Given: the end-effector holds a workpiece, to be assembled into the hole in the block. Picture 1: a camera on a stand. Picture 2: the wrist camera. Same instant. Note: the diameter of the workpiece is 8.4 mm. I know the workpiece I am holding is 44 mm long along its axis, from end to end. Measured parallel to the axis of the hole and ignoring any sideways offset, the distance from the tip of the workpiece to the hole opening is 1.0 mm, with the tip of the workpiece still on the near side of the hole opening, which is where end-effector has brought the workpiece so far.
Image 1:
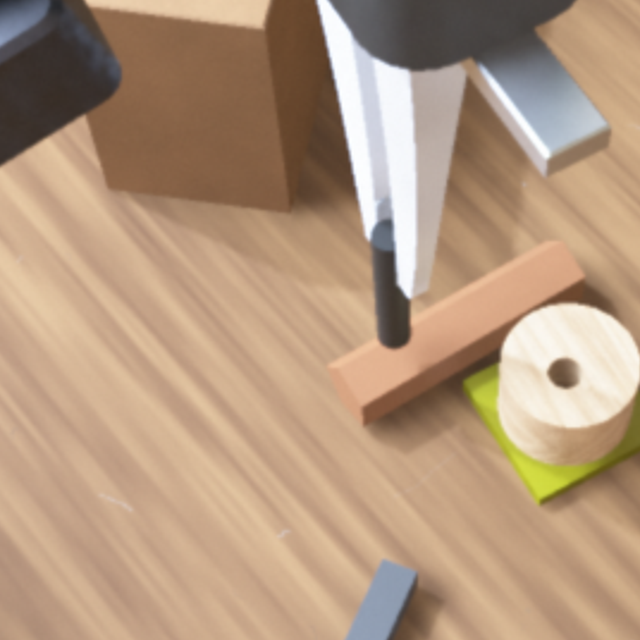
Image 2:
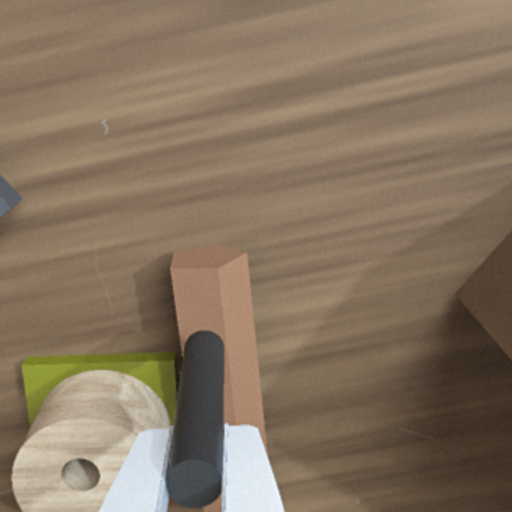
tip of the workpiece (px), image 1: (394, 334)
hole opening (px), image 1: (565, 372)
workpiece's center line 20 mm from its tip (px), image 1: (391, 291)
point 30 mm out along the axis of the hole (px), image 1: (574, 309)
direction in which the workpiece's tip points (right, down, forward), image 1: [-0.04, 0.51, 0.86]
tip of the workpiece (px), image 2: (204, 348)
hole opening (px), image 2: (80, 474)
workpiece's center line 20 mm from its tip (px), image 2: (200, 398)
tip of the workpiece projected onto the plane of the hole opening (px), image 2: (204, 346)
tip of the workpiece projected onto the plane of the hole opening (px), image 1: (394, 336)
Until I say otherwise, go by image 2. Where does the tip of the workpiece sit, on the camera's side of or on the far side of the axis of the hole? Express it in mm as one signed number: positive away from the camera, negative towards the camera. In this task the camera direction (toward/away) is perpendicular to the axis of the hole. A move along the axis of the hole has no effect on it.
-37.4
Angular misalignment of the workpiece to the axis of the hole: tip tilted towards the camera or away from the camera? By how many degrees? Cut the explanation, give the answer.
0 degrees
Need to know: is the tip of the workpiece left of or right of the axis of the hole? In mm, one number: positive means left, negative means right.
-19.9
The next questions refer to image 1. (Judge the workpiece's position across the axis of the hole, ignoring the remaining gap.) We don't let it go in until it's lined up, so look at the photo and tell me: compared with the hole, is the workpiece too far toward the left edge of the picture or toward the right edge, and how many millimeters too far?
Toward the left edge, 41.6 mm
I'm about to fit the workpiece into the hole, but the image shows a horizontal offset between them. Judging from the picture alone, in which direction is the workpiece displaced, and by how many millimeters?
Left, 41.6 mm.
